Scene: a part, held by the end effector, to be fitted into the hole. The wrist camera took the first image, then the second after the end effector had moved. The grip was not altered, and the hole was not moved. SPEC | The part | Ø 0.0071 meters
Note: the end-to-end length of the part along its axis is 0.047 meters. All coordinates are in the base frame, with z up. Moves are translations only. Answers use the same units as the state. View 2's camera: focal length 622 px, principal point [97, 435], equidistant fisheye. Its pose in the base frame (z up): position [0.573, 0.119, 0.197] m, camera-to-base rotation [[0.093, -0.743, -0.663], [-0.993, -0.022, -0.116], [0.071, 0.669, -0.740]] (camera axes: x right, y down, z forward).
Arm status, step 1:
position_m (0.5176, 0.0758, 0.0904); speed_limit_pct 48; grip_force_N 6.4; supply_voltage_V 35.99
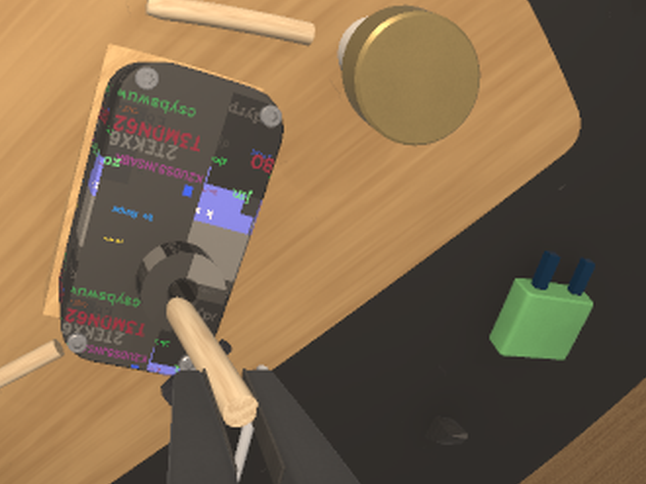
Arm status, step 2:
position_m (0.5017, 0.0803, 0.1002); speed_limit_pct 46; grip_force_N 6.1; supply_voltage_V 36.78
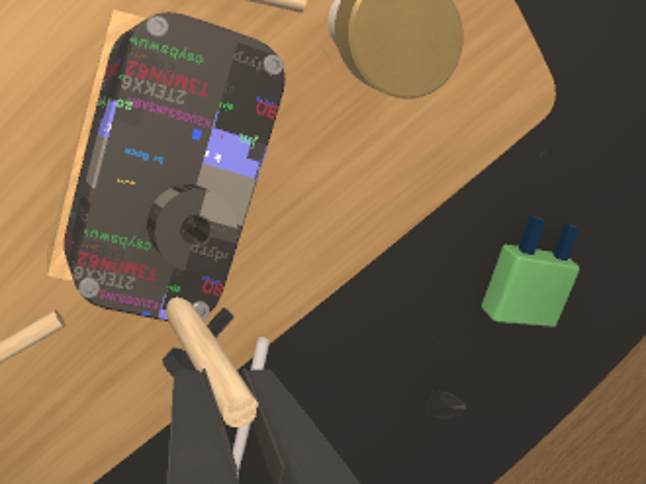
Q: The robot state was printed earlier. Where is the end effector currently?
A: (0.5017, 0.0803, 0.1002)
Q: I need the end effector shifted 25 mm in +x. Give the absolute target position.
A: (0.5267, 0.0803, 0.1002)
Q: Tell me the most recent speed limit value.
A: 46%
